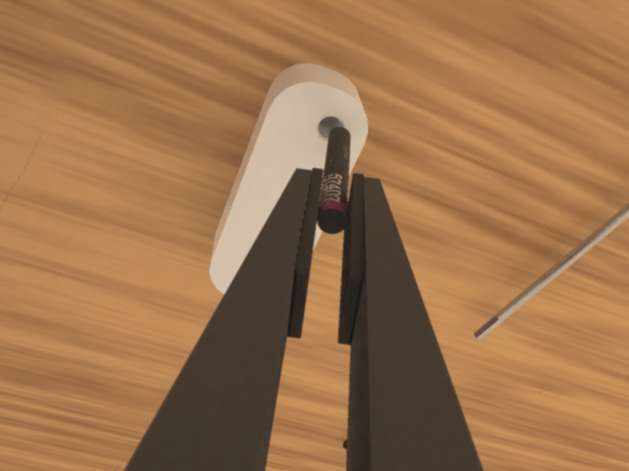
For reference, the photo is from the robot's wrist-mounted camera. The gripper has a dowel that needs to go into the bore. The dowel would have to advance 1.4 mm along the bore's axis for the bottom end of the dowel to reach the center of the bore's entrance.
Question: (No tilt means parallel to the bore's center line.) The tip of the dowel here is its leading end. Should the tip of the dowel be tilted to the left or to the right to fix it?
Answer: The tip should be tilted to the left.
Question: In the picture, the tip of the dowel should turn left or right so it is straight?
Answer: left
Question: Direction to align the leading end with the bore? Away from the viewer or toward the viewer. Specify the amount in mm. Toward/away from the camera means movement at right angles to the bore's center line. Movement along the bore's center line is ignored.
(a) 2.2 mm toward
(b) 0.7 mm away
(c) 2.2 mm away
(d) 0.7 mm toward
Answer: a
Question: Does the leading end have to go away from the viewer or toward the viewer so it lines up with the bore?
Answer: Toward
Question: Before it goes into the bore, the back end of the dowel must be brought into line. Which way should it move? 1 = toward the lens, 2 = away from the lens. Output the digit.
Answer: 2
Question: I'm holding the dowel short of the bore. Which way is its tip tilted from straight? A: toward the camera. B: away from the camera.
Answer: B
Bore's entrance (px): (330, 128)
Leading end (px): (339, 137)
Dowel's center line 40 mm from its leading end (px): (332, 219)
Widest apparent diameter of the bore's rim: 24 px
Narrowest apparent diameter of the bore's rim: 22 px
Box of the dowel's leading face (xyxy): [328, 126, 350, 147]
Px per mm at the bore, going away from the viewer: 3.9
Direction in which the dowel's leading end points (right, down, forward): [0.07, -0.52, 0.85]
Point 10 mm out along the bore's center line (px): (333, 145)
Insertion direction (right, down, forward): [-0.06, -0.54, 0.84]
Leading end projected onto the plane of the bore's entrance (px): (339, 135)
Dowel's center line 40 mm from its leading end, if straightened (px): (359, 223)
